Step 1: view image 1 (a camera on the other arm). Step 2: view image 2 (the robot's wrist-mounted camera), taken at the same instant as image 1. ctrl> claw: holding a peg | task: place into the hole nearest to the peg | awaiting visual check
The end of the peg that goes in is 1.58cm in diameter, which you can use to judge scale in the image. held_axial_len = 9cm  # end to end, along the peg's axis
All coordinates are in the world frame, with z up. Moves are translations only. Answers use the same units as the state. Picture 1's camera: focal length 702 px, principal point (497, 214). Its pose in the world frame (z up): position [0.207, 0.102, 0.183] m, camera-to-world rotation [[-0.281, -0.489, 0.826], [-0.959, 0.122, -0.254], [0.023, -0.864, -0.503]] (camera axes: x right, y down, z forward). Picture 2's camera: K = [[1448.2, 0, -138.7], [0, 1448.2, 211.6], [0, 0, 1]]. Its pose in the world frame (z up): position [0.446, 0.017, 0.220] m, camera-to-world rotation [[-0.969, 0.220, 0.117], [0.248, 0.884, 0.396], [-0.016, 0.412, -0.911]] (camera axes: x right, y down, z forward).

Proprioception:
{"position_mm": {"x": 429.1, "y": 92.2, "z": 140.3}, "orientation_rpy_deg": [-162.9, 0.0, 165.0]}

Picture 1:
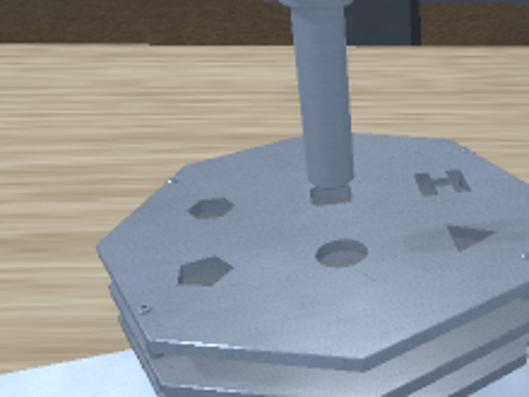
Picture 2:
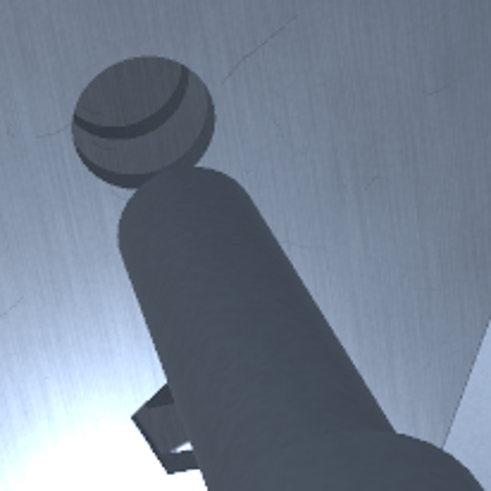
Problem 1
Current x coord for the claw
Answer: 429.1
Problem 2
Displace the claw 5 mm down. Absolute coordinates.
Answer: {"x": 429.1, "y": 92.2, "z": 135.3}
